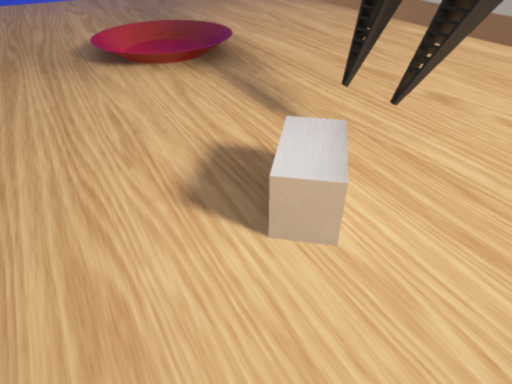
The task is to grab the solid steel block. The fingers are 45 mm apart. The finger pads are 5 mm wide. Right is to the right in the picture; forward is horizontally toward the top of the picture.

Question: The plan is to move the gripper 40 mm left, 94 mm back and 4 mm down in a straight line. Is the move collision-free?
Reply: No
